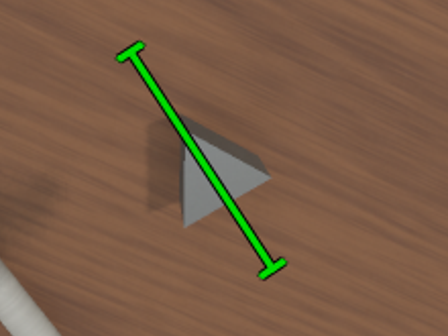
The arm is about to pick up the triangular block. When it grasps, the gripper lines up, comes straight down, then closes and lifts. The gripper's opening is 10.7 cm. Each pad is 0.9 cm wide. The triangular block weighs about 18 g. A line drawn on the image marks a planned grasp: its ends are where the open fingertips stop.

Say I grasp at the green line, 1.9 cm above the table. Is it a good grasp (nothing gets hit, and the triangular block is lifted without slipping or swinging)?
Yes
